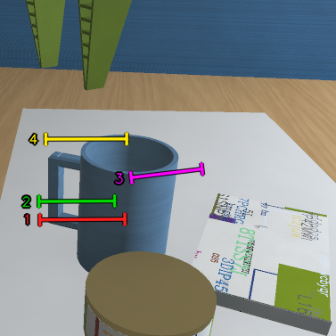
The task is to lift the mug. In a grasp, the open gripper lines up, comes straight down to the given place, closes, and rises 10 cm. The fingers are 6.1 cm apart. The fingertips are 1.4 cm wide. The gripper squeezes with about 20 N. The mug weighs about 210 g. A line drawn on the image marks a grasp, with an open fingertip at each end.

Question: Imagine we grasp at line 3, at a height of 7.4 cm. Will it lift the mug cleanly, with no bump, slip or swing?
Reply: Yes
